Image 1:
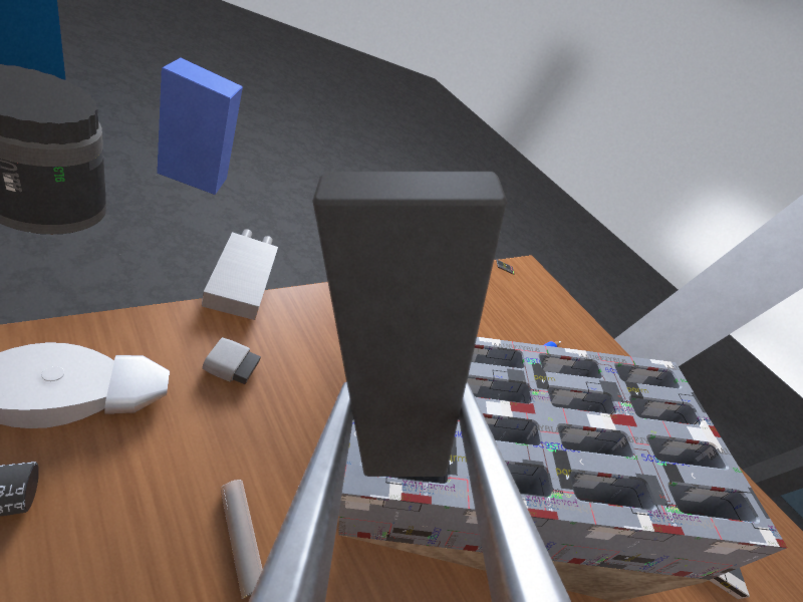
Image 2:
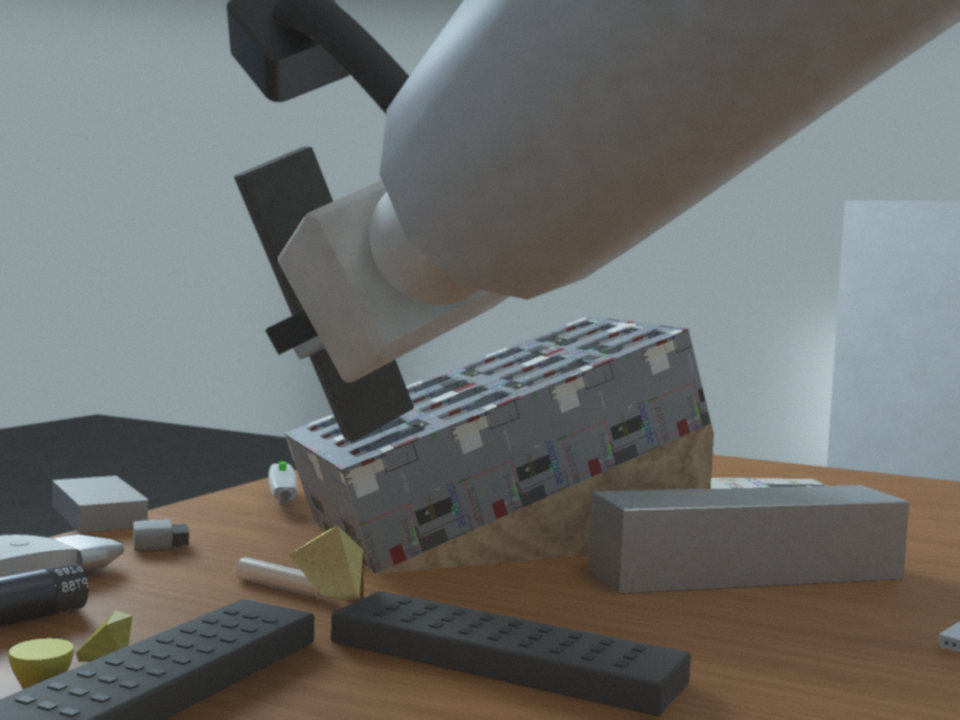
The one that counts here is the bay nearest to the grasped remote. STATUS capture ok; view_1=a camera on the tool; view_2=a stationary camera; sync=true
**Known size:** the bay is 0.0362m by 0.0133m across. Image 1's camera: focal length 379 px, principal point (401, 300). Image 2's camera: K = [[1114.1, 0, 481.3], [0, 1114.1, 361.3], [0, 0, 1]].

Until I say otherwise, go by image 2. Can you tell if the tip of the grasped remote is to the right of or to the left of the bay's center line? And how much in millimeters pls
1 mm left
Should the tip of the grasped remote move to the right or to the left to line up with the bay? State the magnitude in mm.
1 mm right
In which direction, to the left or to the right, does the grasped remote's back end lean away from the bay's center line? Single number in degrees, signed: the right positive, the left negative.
-4
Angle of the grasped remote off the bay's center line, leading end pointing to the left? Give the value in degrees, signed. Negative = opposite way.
-4
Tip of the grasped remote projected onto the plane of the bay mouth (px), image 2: (385, 443)
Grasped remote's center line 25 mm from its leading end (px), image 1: (405, 436)
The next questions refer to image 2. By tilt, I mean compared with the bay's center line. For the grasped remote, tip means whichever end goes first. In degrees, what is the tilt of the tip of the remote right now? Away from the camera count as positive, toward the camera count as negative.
+6°
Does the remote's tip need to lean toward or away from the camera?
It needs to lean toward the camera.
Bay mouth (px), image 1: (408, 464)
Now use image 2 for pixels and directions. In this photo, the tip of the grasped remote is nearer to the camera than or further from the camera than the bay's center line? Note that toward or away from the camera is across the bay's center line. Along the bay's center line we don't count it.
Nearer
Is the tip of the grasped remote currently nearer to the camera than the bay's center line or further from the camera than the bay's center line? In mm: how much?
5 mm nearer
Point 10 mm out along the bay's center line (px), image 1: (411, 453)
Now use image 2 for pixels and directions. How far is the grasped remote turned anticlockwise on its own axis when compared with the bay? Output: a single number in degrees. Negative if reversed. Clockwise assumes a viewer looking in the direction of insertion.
5
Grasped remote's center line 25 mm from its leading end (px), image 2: (360, 376)
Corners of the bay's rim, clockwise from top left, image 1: (371, 445), (447, 455), (448, 483), (367, 473)
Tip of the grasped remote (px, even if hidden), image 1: (404, 462)
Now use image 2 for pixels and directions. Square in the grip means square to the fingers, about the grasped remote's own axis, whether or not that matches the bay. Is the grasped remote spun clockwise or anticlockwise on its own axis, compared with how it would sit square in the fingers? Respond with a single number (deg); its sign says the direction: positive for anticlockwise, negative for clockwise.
0
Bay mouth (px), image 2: (387, 440)
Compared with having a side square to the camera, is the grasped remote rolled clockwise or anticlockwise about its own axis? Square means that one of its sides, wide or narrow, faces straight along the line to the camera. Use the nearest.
Anticlockwise
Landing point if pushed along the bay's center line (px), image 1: (402, 473)
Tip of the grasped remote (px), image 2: (379, 423)
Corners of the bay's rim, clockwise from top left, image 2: (348, 451), (416, 424), (426, 428), (357, 456)
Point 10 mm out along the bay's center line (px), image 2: (381, 420)
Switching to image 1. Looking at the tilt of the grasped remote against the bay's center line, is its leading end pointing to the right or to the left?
Right
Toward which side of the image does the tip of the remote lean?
Right
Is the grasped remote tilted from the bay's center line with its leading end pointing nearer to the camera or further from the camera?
Further
